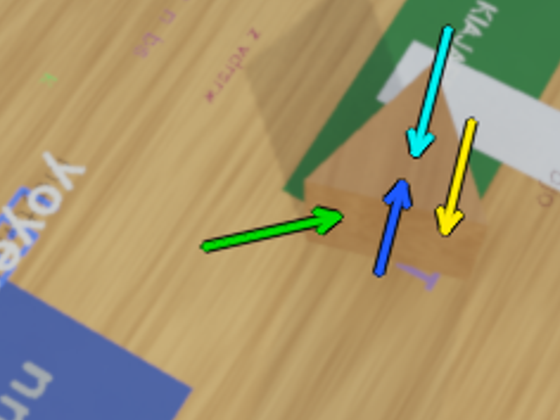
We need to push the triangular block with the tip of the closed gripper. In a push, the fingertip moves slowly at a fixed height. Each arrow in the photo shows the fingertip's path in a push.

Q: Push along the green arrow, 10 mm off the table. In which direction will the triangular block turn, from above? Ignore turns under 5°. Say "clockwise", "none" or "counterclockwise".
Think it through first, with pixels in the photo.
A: The push goes from [205, 246] to [337, 216].
In the photo, it goes mostly right.
The center of mass is at [403, 187]. Projected to the push's height, it's at [400, 202].
The push's line passes through the center of mass.
Pushing right, through the center of mass, slides it with almost no turn.
Answer: none
